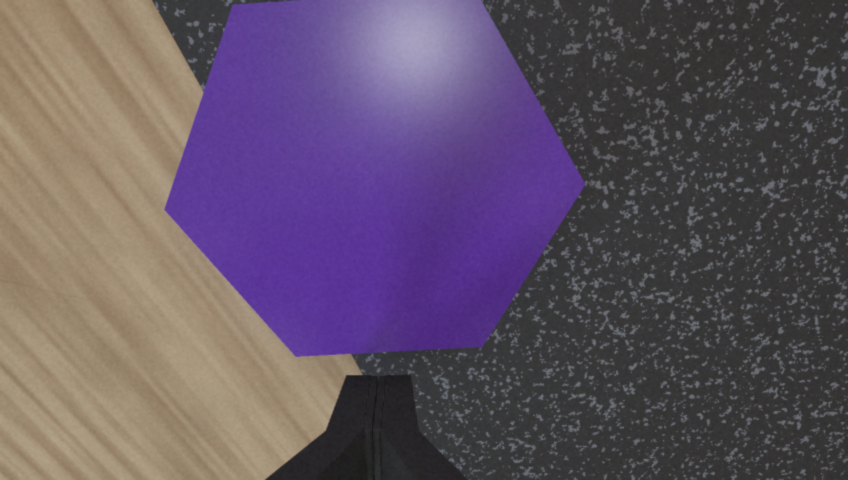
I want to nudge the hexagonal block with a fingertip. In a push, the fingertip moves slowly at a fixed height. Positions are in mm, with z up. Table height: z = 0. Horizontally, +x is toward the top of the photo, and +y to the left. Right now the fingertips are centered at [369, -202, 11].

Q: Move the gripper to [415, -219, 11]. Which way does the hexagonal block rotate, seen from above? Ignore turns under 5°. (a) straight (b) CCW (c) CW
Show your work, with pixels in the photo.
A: The push goes from [379, 403] to [447, 235].
In the photo, it goes mostly up.
The center of mass is at [376, 184].
The push's line passes right of the center of mass.
Pushing up, right of the center of mass, turns it counterclockwise.
Answer: b
